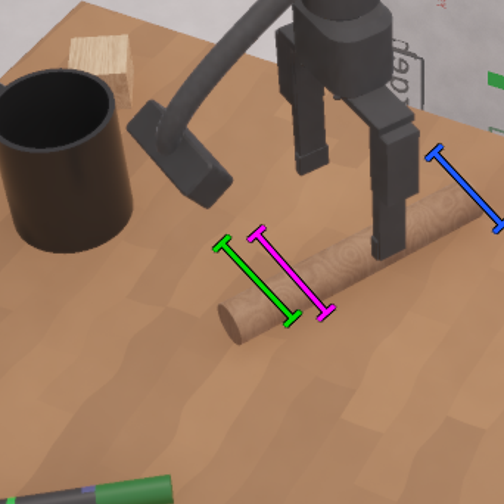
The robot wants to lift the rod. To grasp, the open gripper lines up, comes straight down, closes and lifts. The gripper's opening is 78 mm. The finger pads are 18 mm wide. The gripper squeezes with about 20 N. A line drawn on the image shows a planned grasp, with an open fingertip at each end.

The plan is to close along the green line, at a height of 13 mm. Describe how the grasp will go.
It's held firmly, and lifts cleanly.
